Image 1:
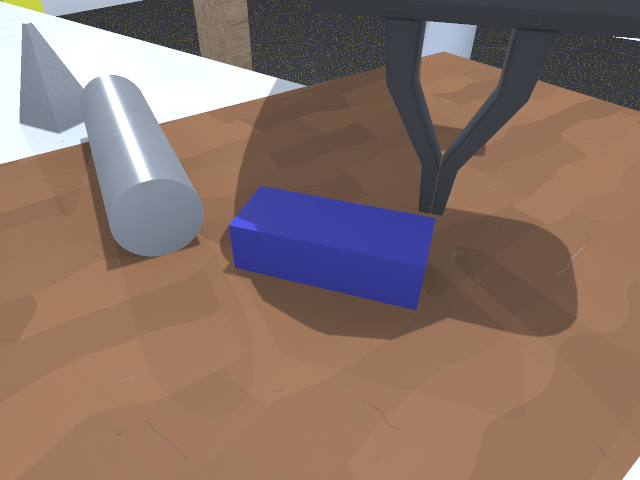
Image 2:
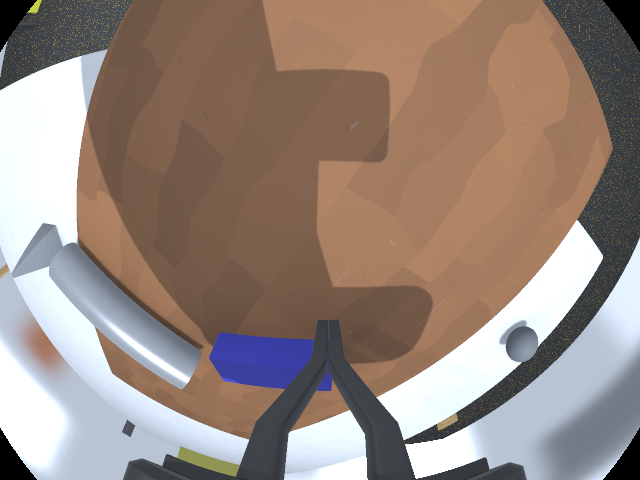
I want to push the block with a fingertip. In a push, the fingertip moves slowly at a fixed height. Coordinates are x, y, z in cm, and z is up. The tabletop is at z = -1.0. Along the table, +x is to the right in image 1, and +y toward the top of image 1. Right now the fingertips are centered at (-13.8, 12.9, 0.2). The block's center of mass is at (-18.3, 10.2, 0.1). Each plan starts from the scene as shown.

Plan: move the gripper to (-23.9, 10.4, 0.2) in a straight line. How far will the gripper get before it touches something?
About 3.3 cm

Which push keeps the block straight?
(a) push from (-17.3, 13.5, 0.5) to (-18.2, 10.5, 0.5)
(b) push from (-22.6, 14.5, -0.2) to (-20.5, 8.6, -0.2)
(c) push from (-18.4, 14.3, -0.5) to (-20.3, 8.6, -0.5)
(a)

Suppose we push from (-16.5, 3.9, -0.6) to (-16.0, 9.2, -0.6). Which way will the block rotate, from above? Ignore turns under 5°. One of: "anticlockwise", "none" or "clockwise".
anticlockwise
